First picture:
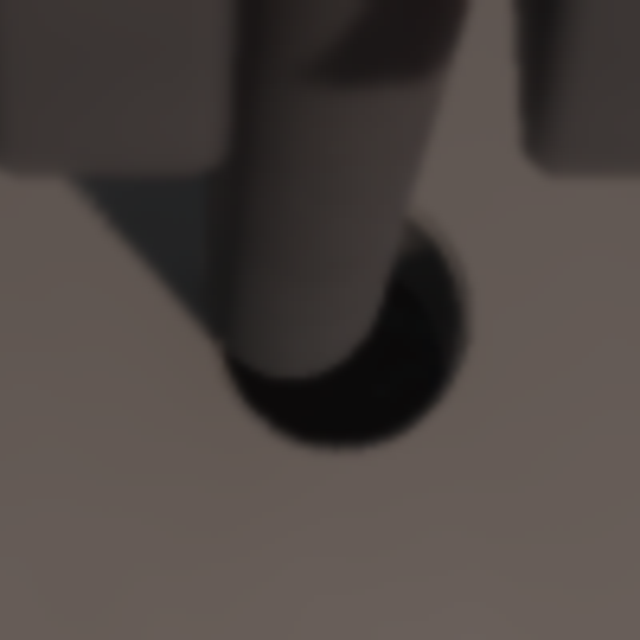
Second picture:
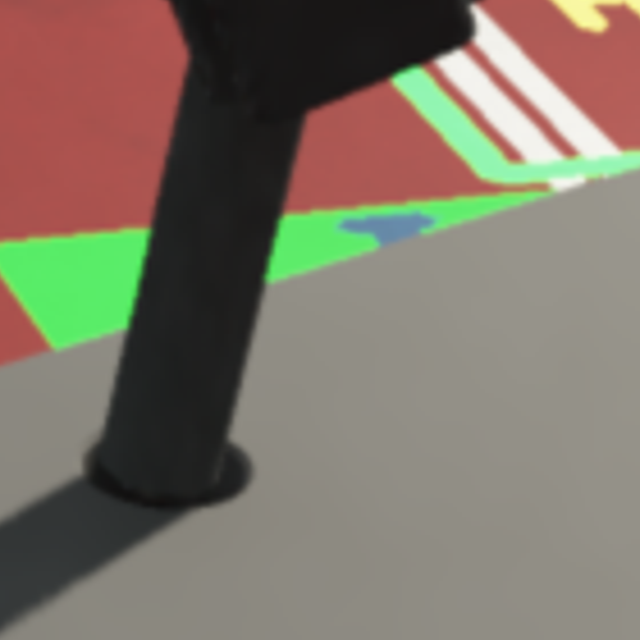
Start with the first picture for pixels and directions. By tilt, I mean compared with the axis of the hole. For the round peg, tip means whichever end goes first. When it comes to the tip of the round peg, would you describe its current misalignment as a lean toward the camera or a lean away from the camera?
Away
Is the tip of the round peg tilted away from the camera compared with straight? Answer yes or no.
yes
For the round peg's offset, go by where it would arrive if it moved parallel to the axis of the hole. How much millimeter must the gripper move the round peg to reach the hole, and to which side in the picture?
2 mm to the right
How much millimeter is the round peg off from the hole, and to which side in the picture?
2 mm to the left
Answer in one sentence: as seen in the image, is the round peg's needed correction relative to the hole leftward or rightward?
Its needed correction is rightward.
